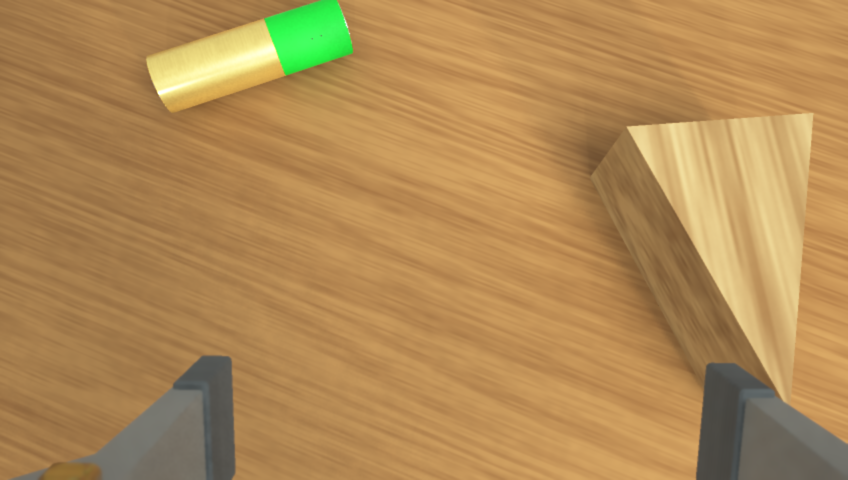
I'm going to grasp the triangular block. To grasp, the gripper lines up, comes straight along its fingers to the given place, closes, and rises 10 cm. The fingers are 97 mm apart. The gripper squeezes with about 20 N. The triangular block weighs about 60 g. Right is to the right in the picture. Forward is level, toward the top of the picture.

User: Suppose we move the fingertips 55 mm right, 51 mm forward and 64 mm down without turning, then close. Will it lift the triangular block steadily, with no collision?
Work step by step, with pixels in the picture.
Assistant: Open fingertips: [469, 256] and [761, 260]
Their height above the table: 11 mm
Way in: clear.
The fingers overlap it by 38 mm from their tips.
Width at the pads: 43 mm
Once gripped, the pads press on it about 20° from head-on.
Weight: about 60 g
Center of mass: [708, 229]
The pads can hold that.
Answer: Yes.

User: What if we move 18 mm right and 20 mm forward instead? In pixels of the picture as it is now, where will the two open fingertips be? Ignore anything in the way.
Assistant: [325, 321] and [771, 328]

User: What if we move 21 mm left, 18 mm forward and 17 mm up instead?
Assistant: [104, 319] and [618, 326]

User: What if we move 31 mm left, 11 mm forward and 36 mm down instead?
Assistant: [161, 374] and [522, 379]

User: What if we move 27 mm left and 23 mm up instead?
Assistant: [39, 416] and [605, 424]

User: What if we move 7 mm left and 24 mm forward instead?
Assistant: [211, 300] and [654, 306]

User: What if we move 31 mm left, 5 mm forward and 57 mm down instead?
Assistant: [188, 396] and [510, 400]
